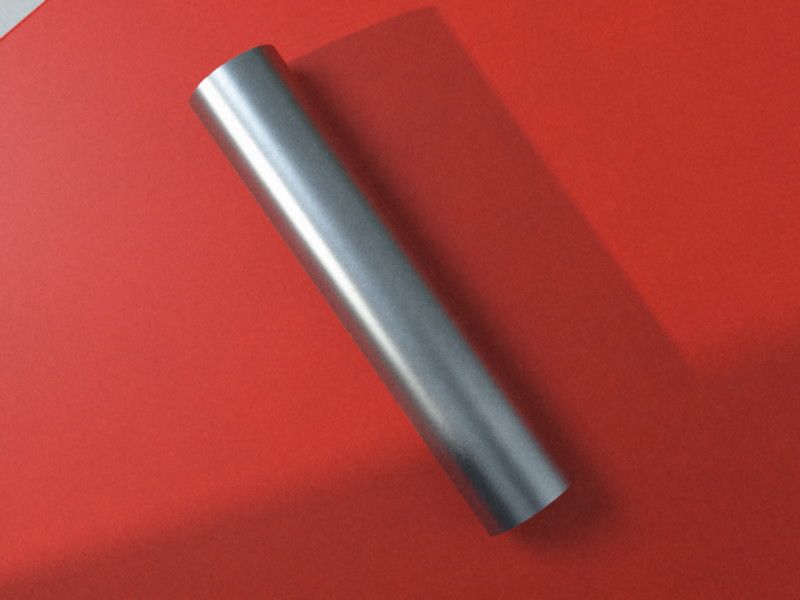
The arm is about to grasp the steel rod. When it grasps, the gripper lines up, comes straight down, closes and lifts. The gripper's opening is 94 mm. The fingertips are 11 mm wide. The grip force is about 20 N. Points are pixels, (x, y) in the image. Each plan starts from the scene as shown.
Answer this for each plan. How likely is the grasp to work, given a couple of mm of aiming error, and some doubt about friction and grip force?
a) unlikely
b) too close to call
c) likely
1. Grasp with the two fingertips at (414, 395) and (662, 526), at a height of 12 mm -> a
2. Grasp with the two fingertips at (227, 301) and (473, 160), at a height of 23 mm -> a
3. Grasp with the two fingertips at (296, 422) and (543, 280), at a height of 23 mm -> a
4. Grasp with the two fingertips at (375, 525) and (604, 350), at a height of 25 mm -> a
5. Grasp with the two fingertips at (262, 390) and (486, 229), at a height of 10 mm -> b
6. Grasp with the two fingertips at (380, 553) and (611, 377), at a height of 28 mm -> a
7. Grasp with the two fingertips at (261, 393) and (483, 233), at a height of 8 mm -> c
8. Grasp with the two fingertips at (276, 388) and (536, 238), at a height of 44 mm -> a
